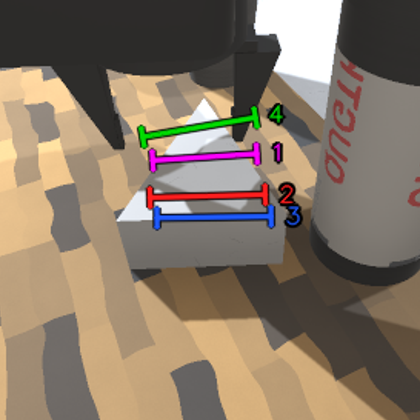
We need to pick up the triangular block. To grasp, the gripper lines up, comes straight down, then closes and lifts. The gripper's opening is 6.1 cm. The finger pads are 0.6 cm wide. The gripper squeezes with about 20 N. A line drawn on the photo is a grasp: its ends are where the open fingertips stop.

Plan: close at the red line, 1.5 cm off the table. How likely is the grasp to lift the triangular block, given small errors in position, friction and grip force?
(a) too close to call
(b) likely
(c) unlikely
b
